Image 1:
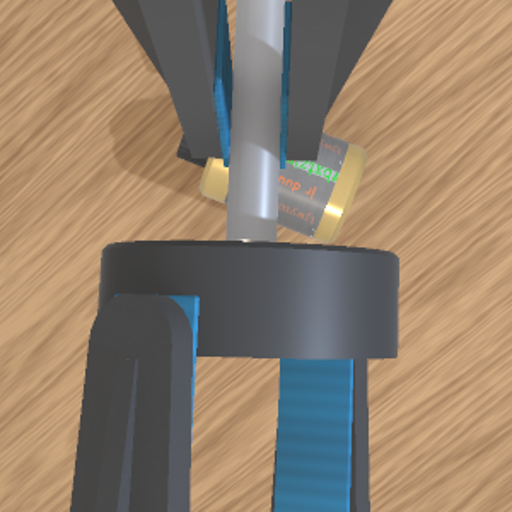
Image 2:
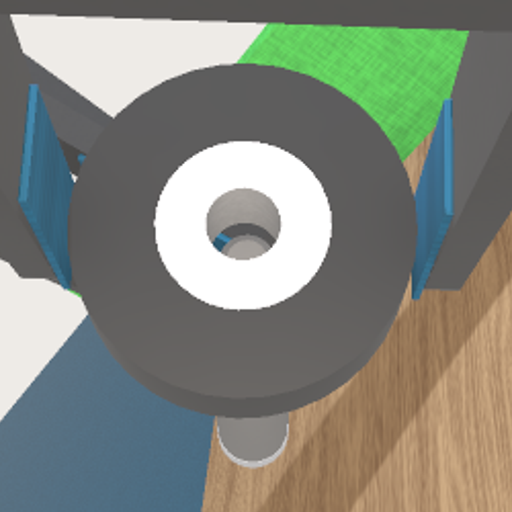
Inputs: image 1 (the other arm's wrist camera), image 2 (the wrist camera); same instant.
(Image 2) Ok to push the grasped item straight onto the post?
Yes. It's lined up and straight, so guide it straight on.
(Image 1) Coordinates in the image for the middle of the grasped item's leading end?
(251, 250)
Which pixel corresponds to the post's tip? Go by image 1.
(250, 248)
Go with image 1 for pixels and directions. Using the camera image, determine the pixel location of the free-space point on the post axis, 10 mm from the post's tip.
(248, 318)
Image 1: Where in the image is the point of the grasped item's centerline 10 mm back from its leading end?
(249, 319)
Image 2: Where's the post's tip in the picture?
(246, 259)
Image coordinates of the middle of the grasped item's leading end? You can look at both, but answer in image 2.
(244, 256)
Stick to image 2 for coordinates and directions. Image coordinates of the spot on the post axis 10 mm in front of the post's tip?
(246, 238)
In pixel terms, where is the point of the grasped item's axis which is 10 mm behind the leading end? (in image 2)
(243, 234)
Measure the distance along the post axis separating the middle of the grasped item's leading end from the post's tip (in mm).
0.2
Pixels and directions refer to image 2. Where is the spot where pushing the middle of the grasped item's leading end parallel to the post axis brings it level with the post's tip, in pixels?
(244, 256)
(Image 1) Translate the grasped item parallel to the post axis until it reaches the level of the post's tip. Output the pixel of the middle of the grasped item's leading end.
(252, 248)
